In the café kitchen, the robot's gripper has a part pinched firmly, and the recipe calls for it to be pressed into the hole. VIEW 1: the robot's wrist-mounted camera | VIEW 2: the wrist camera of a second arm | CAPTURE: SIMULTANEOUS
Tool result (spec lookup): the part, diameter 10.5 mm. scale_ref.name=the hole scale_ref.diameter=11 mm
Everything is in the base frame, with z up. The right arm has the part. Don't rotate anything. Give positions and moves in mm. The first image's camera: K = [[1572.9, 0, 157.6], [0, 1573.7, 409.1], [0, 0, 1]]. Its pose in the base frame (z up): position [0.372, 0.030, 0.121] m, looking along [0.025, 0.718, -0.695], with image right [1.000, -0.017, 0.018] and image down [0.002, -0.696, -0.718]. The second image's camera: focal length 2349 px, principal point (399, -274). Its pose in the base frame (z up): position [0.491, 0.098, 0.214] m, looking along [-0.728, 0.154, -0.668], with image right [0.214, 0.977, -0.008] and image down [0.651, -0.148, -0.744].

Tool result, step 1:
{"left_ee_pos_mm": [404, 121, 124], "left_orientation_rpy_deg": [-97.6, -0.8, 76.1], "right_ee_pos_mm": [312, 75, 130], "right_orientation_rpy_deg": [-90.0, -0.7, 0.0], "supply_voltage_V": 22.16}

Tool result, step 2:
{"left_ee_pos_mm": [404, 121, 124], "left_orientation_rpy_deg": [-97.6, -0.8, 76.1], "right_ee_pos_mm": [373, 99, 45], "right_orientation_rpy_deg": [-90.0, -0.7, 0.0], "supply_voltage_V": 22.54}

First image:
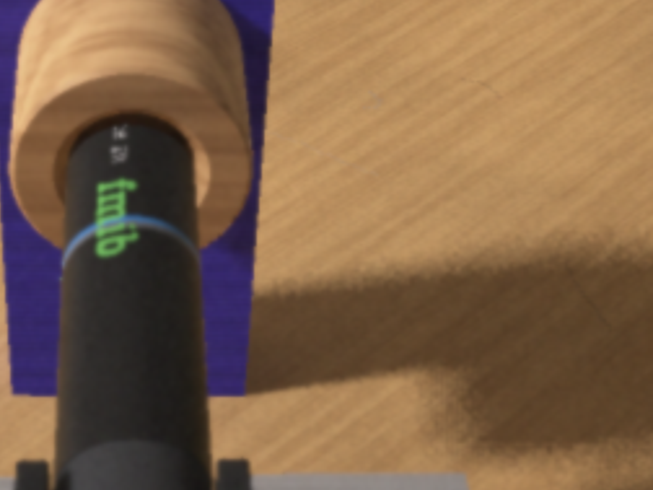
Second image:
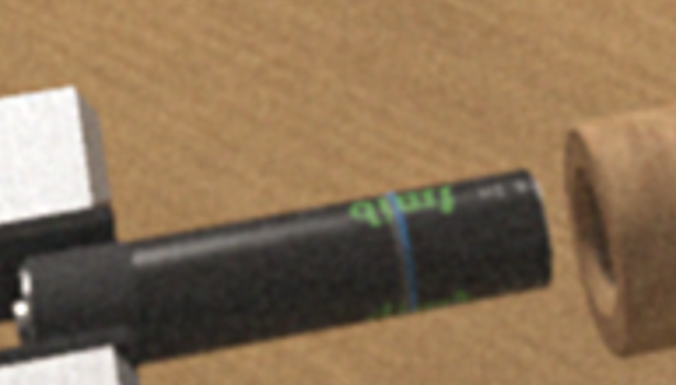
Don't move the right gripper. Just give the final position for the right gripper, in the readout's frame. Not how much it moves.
[373, 99, 45]

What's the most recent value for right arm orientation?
[-90.0, -0.7, 0.0]

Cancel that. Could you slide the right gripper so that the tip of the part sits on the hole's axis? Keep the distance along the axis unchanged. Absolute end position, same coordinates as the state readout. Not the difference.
[373, 99, 42]

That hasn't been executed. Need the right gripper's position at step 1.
[312, 75, 130]
